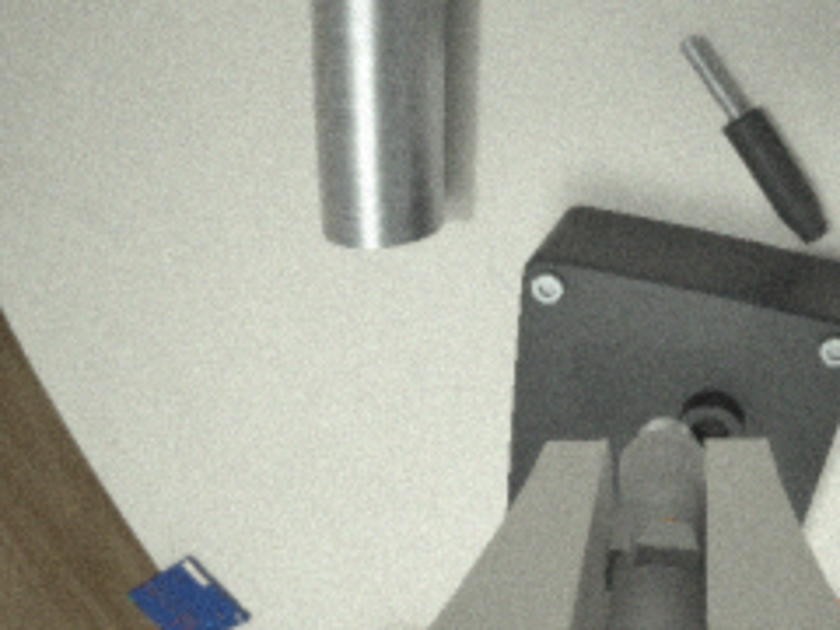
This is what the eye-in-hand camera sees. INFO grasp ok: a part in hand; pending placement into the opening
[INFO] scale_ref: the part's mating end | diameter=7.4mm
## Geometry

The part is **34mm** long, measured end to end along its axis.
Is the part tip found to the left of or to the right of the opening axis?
Left

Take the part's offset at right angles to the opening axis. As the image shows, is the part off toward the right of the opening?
No

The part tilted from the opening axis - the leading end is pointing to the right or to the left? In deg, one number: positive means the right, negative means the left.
-7

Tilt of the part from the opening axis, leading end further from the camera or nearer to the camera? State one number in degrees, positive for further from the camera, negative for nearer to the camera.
-1

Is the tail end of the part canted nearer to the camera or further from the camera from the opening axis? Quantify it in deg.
Further, 1°

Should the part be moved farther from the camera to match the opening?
Yes

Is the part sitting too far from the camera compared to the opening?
No
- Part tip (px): x=665, y=435
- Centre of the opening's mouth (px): x=709, y=434
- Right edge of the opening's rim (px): x=730, y=439
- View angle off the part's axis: 36°
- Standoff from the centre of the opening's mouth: 48 mm
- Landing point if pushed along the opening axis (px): x=709, y=271
